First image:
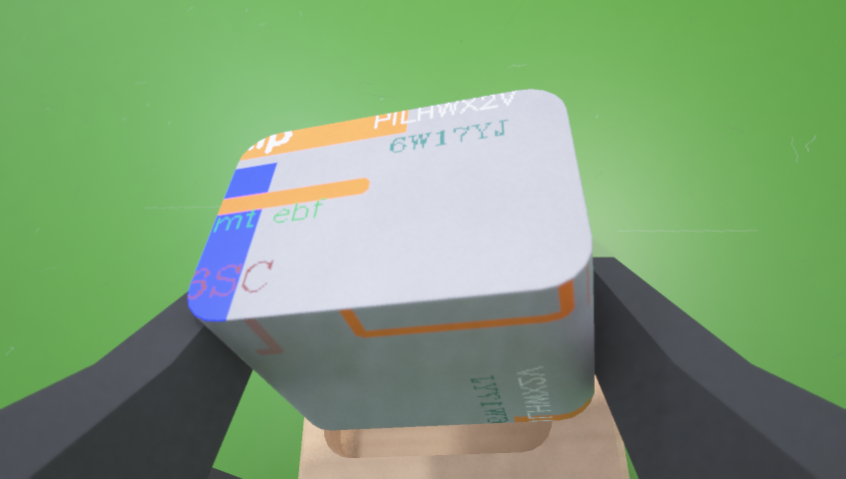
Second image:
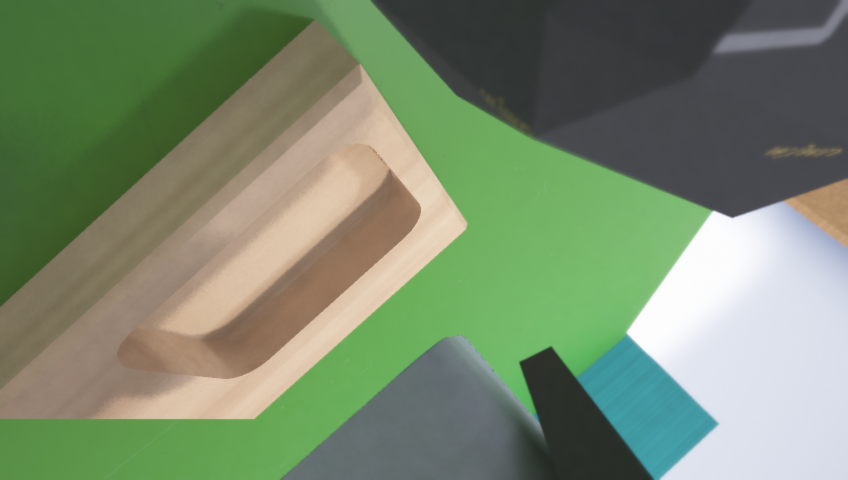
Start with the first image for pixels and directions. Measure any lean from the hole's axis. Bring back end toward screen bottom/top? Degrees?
Toward screen bottom, 12°
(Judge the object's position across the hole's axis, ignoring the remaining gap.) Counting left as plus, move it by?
10.6 mm
